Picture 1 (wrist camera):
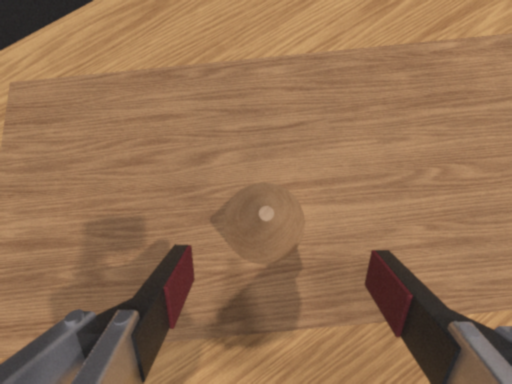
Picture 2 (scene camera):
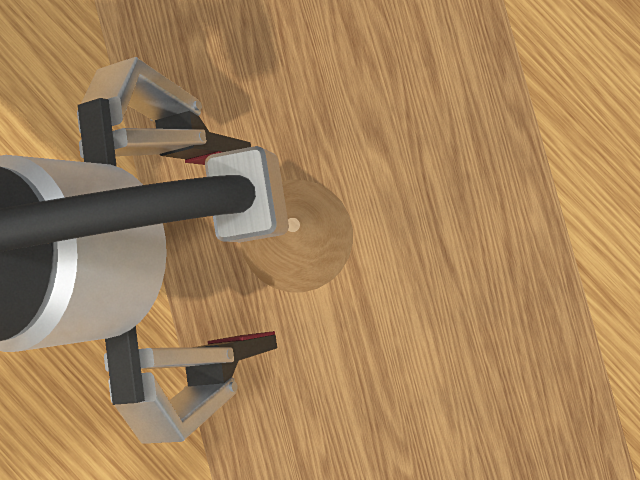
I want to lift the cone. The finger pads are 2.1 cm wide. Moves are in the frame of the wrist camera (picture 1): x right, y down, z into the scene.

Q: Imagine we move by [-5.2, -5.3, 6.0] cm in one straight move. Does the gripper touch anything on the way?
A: Yes

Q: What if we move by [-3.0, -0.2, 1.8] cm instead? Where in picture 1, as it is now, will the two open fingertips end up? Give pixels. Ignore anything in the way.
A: [152, 249] and [301, 253]

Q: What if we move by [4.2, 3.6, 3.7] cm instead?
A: [269, 297] and [401, 302]

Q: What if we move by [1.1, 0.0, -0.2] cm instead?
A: [213, 263] and [392, 269]

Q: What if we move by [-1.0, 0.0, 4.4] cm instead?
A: [196, 242] and [321, 246]
